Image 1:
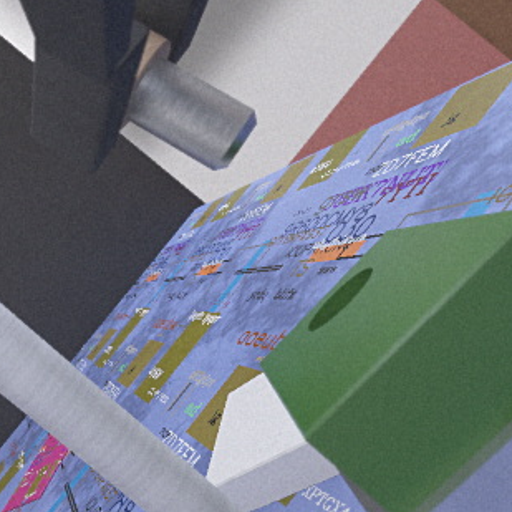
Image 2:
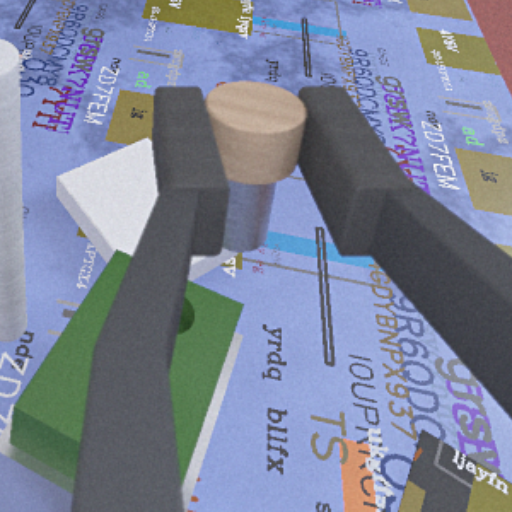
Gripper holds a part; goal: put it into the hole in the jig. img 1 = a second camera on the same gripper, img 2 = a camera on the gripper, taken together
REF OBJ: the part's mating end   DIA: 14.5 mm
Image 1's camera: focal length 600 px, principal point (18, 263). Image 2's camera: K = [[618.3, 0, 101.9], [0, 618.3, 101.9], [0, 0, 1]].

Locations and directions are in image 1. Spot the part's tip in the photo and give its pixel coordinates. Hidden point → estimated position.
(242, 145)
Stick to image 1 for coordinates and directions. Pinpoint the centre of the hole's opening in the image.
(339, 299)
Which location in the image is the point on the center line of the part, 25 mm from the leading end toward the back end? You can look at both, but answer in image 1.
(139, 86)
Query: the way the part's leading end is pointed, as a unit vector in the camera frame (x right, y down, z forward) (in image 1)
[0.81, 0.55, -0.19]
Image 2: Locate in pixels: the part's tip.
(235, 237)
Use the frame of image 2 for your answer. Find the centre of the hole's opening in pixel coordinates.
(164, 309)
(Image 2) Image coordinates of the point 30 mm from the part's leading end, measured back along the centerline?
(250, 134)
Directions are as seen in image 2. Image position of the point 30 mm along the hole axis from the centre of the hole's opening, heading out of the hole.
(187, 229)
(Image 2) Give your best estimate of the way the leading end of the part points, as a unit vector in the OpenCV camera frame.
[0.00, 0.87, 0.50]
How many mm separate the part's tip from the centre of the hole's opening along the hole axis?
34.6 mm
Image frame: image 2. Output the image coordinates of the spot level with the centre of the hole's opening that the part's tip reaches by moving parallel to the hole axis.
(204, 331)
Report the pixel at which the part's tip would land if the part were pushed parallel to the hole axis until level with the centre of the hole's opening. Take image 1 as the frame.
(385, 254)
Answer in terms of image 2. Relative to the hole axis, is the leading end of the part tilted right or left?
right
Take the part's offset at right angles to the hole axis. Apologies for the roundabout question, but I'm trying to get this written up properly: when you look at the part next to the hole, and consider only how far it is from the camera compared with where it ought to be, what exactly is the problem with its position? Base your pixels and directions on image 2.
It's too close to the camera
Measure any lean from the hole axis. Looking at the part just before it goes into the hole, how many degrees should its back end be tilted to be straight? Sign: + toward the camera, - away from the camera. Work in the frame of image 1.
-4°
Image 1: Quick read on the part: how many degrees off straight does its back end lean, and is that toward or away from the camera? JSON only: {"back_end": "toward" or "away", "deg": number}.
{"back_end": "toward", "deg": 4}
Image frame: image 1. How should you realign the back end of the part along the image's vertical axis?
Tilt it up
